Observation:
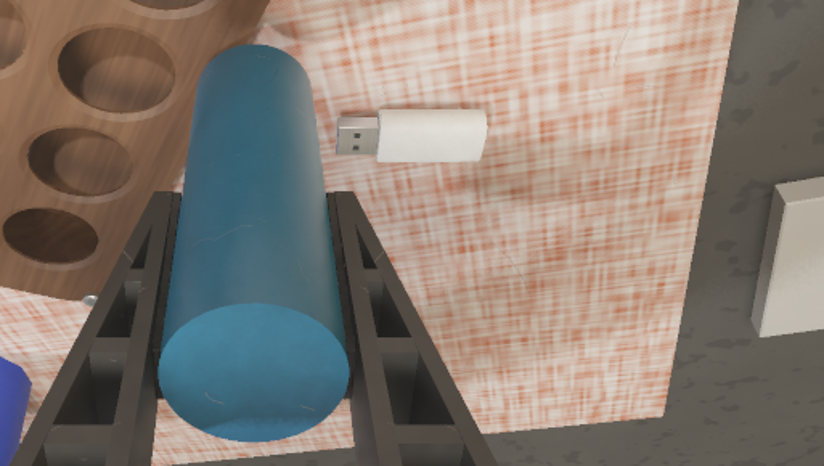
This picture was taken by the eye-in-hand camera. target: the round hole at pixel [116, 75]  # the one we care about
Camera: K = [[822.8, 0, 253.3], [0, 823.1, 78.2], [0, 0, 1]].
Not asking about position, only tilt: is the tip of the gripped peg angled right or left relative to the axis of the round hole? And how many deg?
right, 2 deg
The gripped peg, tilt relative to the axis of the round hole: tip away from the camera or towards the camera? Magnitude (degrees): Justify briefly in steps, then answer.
If it were straight, the gripped peg would be seen about 45° from end-on
It's seen about 28° from end-on
Its tail end leans 45 - 28 = 17° towards the camera, so its tip points away from the camera
=> away, 17 deg
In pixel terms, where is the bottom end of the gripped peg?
x=254, y=96
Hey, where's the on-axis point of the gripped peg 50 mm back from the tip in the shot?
x=253, y=229
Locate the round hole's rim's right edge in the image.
x=175, y=81
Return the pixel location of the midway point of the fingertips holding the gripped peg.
x=253, y=214
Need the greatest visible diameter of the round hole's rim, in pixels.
119 px
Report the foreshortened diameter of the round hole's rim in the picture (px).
85 px
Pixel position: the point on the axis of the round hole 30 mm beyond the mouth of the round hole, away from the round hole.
x=97, y=173
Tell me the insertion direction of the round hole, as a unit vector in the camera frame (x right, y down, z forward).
[0.01, -0.69, 0.73]
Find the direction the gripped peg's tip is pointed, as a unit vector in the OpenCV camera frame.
[0.00, -0.45, 0.89]
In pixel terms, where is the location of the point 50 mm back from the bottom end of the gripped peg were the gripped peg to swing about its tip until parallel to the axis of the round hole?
x=252, y=283
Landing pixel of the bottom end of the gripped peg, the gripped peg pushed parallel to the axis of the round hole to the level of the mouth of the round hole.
x=254, y=82
